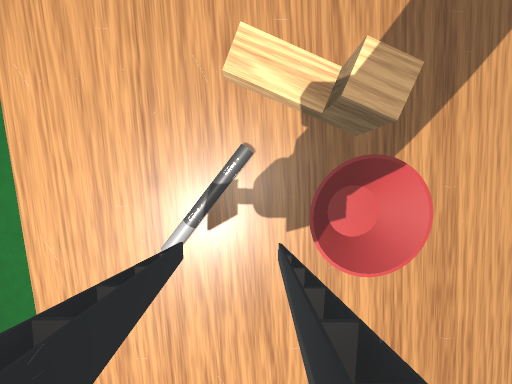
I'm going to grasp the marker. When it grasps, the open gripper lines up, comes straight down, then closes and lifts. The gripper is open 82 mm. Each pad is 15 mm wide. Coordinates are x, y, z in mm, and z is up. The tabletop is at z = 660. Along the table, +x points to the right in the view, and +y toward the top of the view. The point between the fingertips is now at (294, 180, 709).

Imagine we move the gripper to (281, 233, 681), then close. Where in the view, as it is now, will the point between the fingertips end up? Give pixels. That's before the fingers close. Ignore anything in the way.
(220, 187)

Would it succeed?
No.

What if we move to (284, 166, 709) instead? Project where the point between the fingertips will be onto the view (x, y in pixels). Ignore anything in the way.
(219, 265)

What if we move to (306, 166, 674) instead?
(245, 250)
